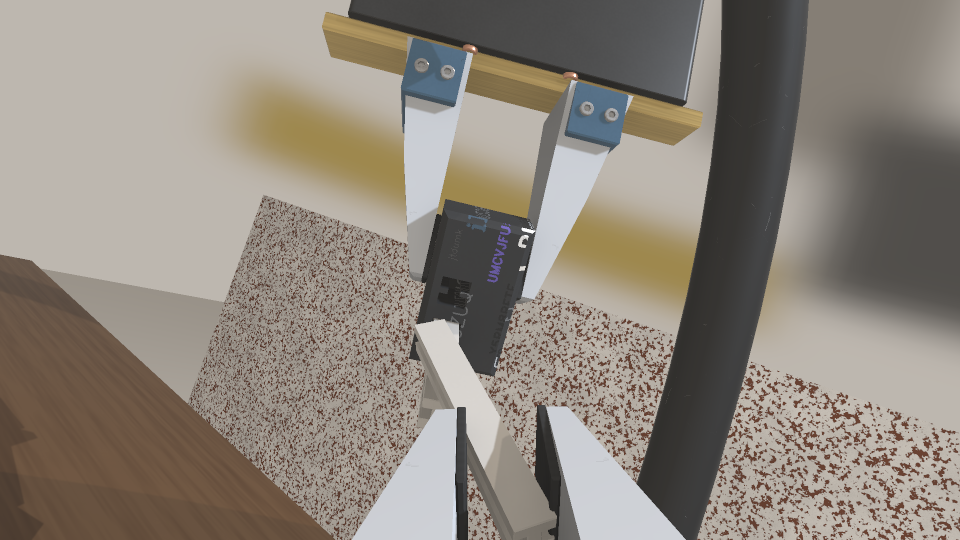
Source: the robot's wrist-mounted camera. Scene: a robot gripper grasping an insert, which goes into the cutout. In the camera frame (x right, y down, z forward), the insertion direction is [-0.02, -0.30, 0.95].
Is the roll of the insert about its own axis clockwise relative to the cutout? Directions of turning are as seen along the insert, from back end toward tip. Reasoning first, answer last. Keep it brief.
Across its tip, its midline runs from (415, 337) to (444, 331)
Matched to the cutout, that would run from (415, 333) to (444, 334)
So it's rolled about 16° counterclockwise
=> no

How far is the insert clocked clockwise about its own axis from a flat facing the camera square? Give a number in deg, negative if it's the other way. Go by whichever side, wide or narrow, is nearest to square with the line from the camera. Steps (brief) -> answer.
Across its tip, its midline runs from (415, 337) to (444, 331)
Square to the camera, that would run from (416, 341) to (443, 327)
So it's rolled about 20° clockwise
=> 20

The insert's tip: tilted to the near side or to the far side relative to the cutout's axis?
near side

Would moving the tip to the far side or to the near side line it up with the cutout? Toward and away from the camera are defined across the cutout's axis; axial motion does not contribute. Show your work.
Tip at (429, 334), cutout at (454, 293)
Gap along the axis ≈ 27.1 mm
Pushed straight in, it lands at (435, 297)
Its miss has a component of 6.6 px to the far side
Scale that way ≈ 3.09 px/mm
Offset = 6.6 / 3.09 = 2.1 mm
=> near side

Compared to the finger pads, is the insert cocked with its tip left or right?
left

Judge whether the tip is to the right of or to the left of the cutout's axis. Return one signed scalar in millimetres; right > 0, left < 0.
-5.5

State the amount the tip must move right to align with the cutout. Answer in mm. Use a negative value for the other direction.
5.5

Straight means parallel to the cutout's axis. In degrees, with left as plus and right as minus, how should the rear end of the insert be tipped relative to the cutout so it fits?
+20°

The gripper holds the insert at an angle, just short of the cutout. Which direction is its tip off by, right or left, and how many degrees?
Left, 20 degrees

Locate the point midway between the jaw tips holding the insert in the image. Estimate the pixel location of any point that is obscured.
(501, 441)

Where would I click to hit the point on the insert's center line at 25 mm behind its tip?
(461, 395)

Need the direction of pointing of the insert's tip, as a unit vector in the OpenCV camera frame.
[-0.35, -0.45, 0.82]

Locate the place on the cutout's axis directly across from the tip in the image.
(452, 328)

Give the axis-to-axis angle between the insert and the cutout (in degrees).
22 degrees
